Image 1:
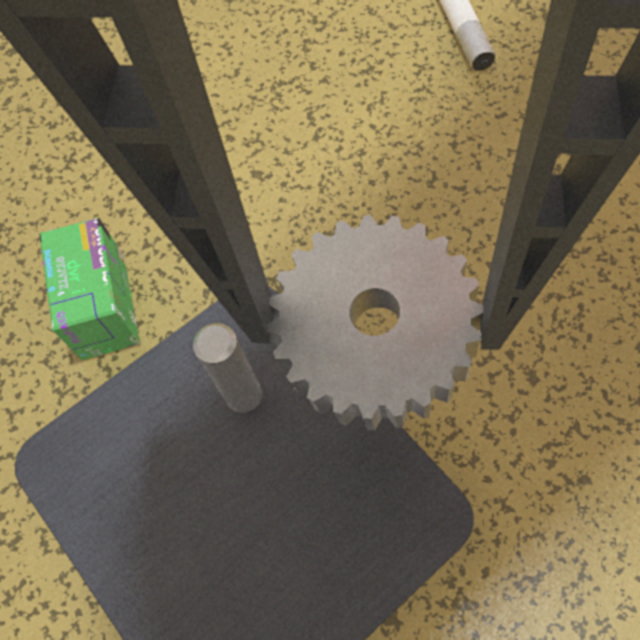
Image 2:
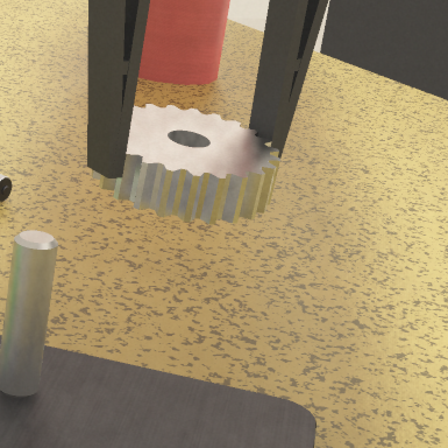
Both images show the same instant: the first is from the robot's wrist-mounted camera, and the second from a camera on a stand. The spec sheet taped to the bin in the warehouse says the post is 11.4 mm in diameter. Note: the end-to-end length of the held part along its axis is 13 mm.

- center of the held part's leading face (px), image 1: [378, 329]
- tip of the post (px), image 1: [213, 340]
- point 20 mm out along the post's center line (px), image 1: [194, 306]
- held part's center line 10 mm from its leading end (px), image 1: [375, 316]
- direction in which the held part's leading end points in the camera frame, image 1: [0.04, 0.34, 0.94]
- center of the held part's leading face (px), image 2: [179, 182]
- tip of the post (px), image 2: [36, 236]
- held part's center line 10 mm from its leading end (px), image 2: [186, 148]
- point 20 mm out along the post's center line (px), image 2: [46, 162]
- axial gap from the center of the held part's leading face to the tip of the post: 0.012 m
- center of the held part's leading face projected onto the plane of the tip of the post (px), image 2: [173, 224]
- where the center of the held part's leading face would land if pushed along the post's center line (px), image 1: [379, 349]

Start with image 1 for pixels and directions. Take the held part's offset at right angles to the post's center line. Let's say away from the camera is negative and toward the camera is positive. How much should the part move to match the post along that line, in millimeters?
-16 mm

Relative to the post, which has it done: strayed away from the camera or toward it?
toward

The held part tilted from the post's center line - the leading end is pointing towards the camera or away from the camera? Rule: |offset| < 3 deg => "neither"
away

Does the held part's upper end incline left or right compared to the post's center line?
left

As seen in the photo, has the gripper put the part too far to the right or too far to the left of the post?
It has put it too far to the right.

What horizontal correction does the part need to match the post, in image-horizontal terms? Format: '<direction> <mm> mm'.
left 40 mm

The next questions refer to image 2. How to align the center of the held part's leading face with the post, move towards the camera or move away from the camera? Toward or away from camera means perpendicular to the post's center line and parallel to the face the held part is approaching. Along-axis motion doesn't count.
towards

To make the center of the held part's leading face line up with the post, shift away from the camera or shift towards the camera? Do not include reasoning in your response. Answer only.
towards
